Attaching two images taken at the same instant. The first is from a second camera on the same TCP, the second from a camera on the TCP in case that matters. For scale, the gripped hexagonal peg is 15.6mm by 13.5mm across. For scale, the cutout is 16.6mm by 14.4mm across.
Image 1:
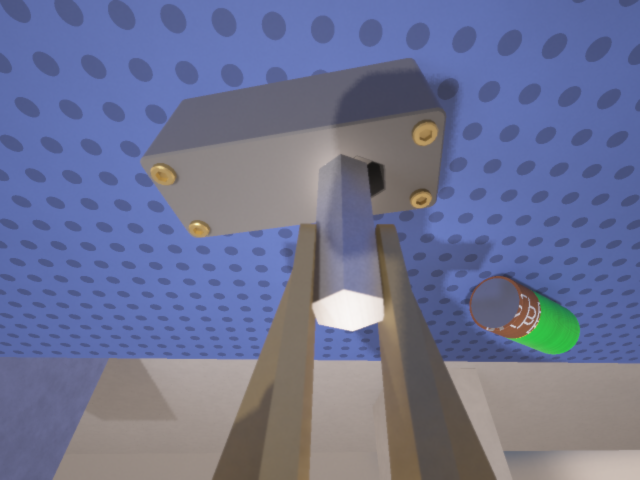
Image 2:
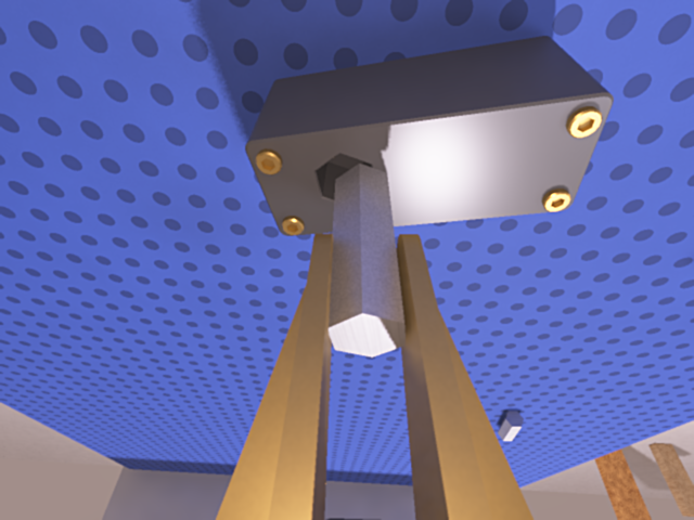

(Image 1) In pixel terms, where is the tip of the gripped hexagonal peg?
(344, 177)

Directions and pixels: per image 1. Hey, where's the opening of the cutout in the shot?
(359, 181)

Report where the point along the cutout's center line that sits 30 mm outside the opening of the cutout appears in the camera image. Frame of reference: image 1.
(370, 258)

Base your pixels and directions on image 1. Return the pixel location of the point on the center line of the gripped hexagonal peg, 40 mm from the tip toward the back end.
(348, 293)

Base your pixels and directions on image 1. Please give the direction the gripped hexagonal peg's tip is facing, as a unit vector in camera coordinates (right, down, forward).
[0.01, -0.74, 0.67]

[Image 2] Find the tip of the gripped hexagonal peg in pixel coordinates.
(363, 188)

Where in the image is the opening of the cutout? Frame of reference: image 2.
(345, 181)

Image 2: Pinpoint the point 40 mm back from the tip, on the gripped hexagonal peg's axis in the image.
(367, 316)

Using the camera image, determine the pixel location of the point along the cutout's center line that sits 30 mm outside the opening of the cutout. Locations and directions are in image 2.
(339, 269)

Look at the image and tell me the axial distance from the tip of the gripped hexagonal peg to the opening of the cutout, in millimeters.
0.4 mm

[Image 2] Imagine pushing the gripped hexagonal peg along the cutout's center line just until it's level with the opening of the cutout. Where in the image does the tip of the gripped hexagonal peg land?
(363, 187)

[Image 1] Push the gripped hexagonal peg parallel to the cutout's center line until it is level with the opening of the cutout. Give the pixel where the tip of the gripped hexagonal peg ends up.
(344, 176)

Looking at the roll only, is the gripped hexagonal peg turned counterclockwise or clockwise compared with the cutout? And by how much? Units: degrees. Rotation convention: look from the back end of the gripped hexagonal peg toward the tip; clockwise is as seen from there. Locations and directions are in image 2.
0°

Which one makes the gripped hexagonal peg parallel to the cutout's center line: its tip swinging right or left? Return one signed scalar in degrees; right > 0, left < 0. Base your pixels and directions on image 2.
+2

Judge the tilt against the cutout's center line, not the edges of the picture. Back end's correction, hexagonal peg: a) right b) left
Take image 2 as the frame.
b

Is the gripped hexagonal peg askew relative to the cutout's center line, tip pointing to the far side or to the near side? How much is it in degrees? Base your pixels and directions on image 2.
0°

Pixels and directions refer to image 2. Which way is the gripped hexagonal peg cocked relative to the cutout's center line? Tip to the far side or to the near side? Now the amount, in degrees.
0°

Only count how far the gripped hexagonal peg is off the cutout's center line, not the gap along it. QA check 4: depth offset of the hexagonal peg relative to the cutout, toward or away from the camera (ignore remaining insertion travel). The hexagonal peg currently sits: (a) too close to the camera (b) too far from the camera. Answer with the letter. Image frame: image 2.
b

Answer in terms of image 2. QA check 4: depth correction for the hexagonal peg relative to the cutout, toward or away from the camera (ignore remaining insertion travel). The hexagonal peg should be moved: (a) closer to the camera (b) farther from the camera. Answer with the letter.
a

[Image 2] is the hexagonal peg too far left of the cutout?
no

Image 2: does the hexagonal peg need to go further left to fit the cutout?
yes

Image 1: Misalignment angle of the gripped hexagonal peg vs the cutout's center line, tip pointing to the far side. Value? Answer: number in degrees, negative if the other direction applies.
0
